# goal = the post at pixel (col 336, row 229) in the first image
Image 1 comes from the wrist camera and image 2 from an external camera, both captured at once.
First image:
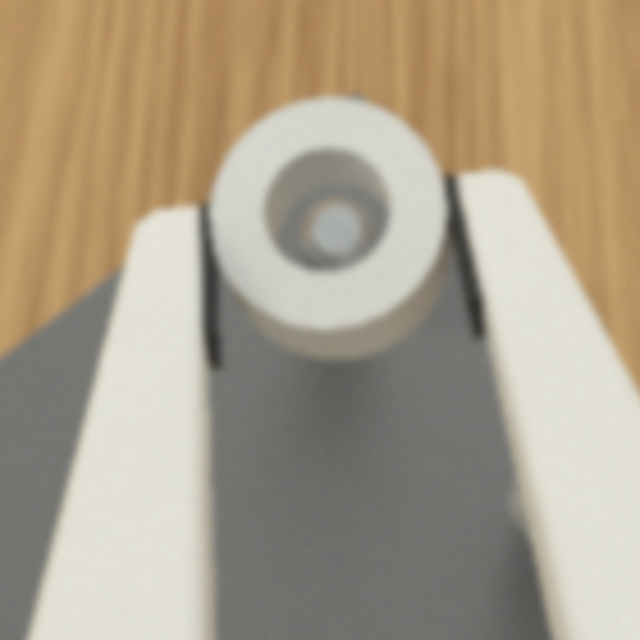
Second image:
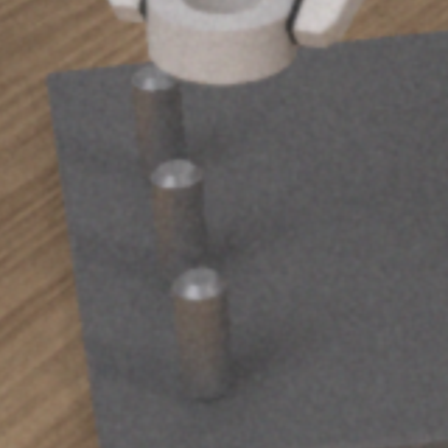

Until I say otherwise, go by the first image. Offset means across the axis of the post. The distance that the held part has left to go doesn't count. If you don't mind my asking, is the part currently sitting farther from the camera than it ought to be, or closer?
closer

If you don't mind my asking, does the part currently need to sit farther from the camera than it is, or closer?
farther

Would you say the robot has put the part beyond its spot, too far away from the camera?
No

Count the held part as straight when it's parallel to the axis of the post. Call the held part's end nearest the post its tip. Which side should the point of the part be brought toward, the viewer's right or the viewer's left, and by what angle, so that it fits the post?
The viewer's left, 4.3°

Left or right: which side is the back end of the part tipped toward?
Left

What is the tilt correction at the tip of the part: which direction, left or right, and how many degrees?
Left, 4.3°
